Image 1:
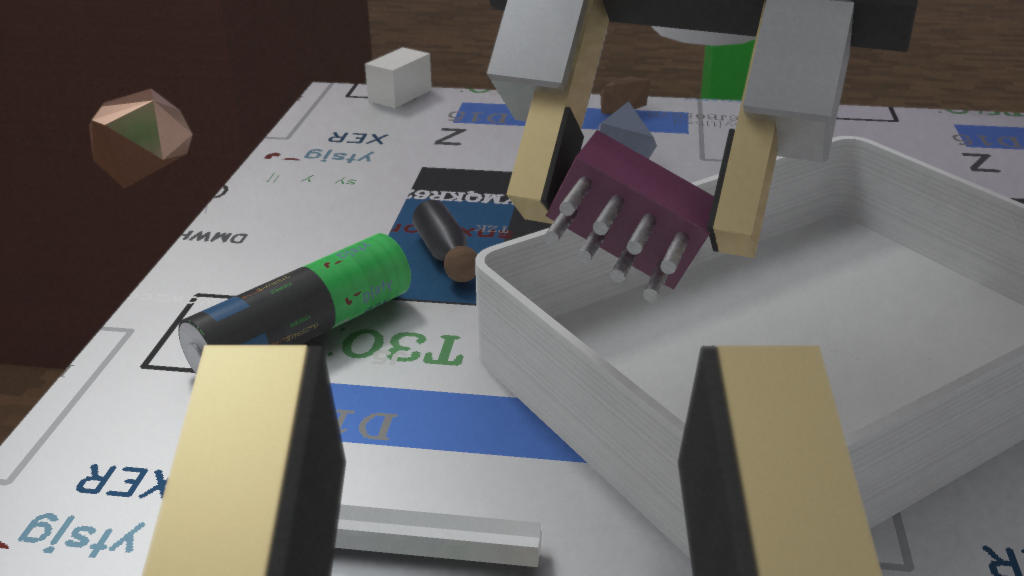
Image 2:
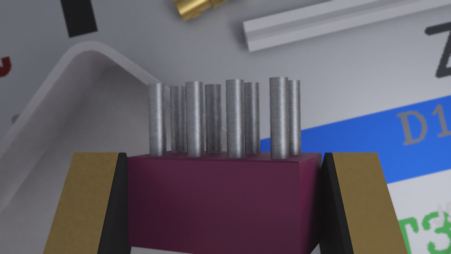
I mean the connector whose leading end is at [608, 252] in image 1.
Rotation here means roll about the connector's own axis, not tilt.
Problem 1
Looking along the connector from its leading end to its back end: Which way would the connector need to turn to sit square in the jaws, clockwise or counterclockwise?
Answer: counterclockwise
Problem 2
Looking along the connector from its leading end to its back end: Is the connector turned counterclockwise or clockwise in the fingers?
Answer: clockwise
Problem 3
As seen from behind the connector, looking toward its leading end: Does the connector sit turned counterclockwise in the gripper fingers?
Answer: yes
